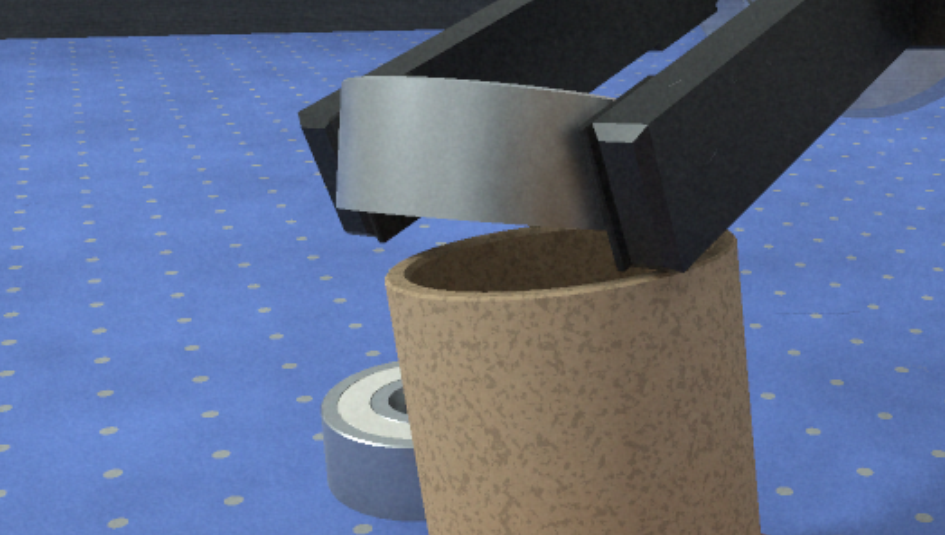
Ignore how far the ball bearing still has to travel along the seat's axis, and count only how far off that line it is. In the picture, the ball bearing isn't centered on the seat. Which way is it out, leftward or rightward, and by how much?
Leftward, 8 mm
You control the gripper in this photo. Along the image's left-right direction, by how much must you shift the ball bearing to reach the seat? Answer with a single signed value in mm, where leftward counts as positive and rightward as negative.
-8 mm
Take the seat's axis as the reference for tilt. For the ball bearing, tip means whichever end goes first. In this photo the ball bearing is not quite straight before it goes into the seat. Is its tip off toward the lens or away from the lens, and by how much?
Toward the lens, 8.5°
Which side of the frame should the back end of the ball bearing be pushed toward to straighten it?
Left
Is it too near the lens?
Yes
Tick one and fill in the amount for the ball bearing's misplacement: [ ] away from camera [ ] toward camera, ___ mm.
Toward camera, 4 mm
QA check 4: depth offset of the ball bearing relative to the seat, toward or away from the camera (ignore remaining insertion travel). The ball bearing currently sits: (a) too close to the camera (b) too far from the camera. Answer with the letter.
a
